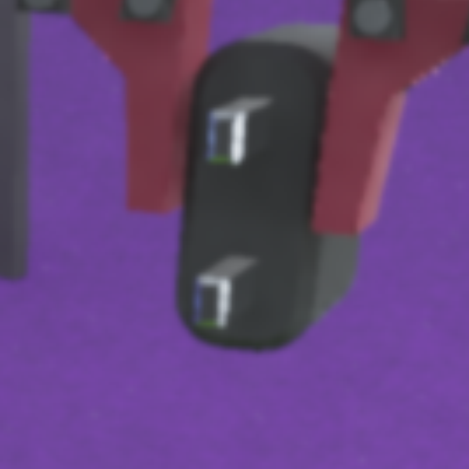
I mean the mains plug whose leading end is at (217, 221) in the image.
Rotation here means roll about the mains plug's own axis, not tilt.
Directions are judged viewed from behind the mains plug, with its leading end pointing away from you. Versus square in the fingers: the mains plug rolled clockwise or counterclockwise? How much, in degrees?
Clockwise, 1°

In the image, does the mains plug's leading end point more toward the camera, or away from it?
Toward
